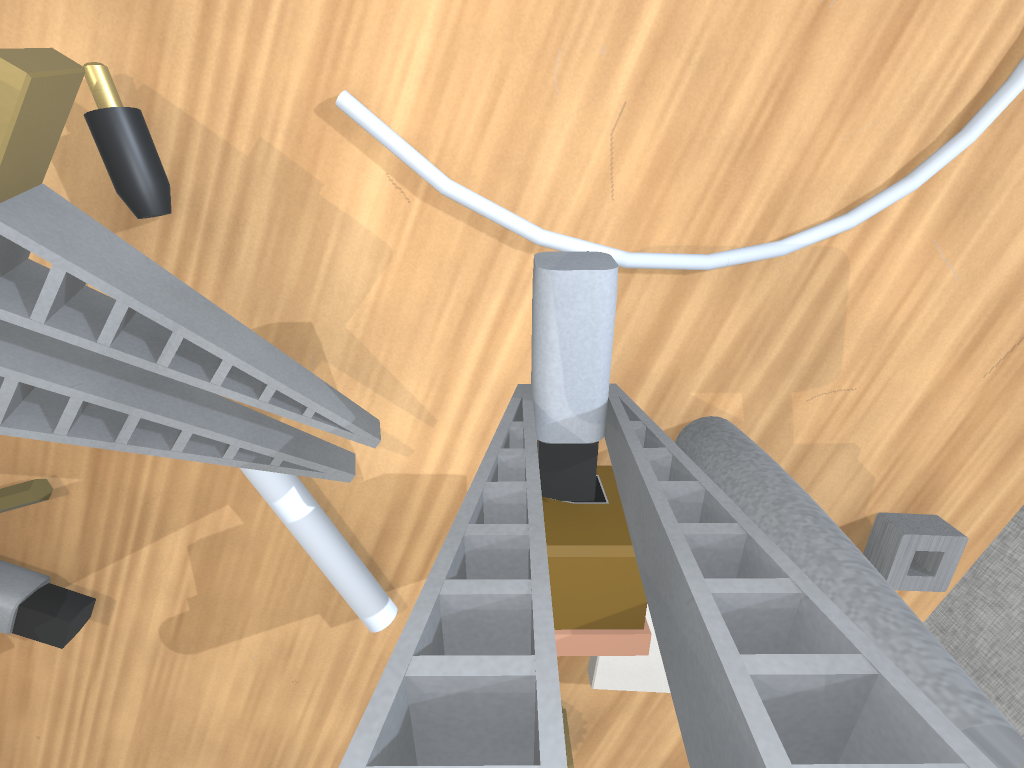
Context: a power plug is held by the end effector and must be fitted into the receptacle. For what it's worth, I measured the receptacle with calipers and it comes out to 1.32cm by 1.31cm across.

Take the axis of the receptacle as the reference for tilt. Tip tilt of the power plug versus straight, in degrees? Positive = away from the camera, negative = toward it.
+7°
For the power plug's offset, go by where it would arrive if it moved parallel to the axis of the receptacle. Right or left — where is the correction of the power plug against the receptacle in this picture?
Right
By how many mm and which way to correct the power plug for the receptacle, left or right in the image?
3.1 mm right
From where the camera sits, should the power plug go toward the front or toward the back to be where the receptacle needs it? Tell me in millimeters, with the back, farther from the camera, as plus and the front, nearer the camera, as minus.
+6.2 mm
